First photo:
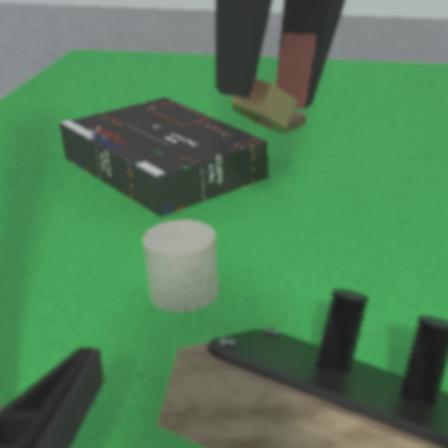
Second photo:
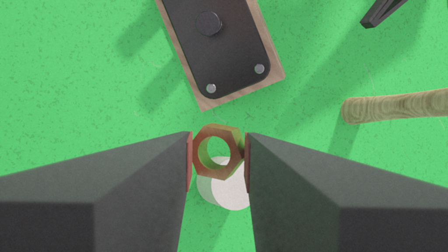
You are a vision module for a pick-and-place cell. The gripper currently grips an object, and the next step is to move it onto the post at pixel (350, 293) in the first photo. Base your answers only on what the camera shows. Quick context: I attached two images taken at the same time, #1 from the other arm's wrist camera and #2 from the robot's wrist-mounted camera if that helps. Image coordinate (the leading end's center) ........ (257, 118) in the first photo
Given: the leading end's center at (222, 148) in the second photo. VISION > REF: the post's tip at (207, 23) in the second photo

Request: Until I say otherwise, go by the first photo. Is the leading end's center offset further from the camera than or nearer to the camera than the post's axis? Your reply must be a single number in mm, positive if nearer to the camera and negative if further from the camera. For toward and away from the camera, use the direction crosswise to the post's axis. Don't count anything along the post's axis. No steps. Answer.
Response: -27.0

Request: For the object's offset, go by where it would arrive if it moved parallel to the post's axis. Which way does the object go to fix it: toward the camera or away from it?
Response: Toward the camera, 27.0 mm.

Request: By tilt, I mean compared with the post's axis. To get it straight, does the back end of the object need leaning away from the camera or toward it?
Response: Toward the camera

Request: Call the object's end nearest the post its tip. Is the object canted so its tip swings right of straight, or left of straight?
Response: Left

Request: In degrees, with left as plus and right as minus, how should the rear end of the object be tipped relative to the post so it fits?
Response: +12°
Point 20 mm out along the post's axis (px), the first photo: (369, 215)
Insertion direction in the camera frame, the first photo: [-0.22, 0.96, 0.15]
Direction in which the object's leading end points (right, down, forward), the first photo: [-0.42, 0.91, -0.03]
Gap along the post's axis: 37.2 mm
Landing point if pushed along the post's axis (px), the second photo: (228, 131)
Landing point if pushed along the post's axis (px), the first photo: (229, 248)

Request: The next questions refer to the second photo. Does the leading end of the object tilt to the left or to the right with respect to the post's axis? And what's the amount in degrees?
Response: Right, 15°

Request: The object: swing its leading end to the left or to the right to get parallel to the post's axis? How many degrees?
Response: Left, 15°
